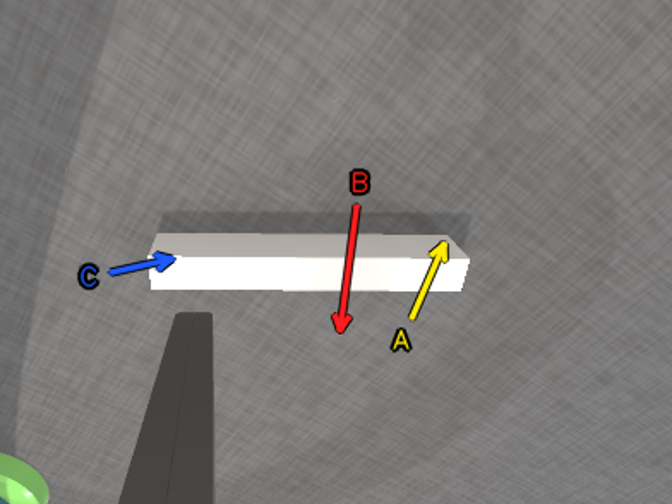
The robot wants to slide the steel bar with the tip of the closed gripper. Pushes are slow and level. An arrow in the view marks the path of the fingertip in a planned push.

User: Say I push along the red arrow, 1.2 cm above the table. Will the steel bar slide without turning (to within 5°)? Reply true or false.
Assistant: false
